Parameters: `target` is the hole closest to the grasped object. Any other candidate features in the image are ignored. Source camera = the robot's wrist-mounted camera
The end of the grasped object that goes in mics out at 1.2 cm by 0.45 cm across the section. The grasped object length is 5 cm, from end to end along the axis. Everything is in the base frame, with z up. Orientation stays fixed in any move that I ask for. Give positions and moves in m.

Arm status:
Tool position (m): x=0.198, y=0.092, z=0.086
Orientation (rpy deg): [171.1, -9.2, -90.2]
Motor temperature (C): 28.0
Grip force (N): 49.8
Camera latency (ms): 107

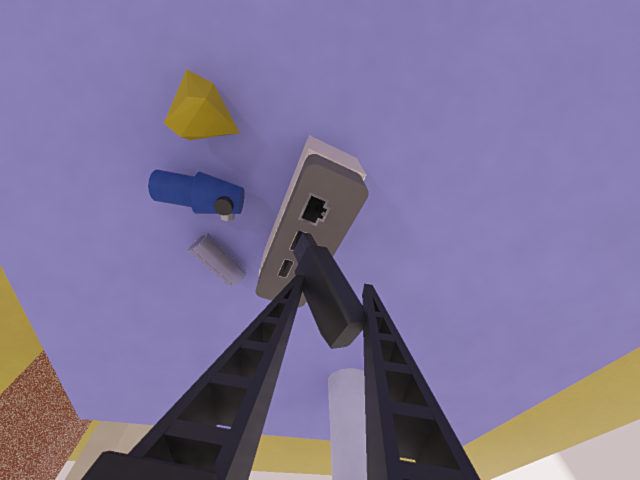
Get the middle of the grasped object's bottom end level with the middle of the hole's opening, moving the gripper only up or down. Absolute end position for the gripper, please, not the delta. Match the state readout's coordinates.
x=0.198, y=0.092, z=0.076
